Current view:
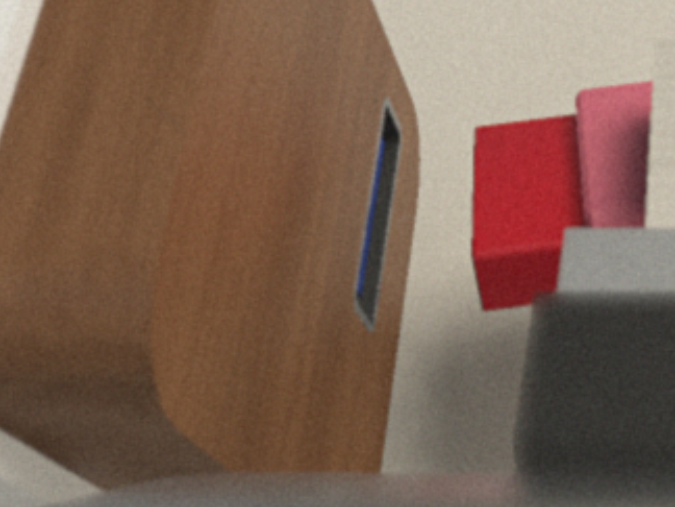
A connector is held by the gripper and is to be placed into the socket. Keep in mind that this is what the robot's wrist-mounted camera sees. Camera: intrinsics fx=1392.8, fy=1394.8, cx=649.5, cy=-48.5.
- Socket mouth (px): (379,212)
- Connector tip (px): (477,214)
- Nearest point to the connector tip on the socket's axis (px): (477,214)
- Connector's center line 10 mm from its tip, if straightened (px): (585,217)
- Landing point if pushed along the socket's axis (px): (379,213)

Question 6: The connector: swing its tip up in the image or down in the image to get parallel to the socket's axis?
Up

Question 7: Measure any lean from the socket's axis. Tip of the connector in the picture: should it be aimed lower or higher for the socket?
higher

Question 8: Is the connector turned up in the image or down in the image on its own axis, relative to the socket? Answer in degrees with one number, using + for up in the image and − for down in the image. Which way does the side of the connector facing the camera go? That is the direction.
26.6

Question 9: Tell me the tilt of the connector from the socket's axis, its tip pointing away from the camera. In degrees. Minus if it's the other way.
-3.9

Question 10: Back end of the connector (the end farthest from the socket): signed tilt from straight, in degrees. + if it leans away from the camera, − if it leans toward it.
3.9°
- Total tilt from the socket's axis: 9.3°
